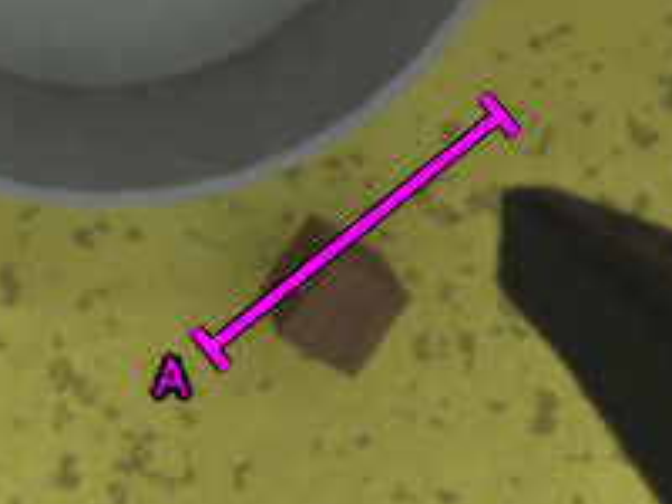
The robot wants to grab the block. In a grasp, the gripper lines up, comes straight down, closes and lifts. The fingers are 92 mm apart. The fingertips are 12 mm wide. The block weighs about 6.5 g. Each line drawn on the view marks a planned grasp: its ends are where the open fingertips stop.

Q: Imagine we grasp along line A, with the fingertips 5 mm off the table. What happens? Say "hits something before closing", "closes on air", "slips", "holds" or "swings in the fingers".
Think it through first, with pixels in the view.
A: Open fingertips: [210, 348] and [499, 114]
Way in: clear.
The fingers overlap it by 16 mm from their tips.
Width at the pads: 24 mm
Once gripped, the pads press on it head-on.
Weight: about 6.5 g
Center of mass: [331, 293], 6 mm horizontally from the middle of where it's gripped
The pads can hold that.
Answer: holds
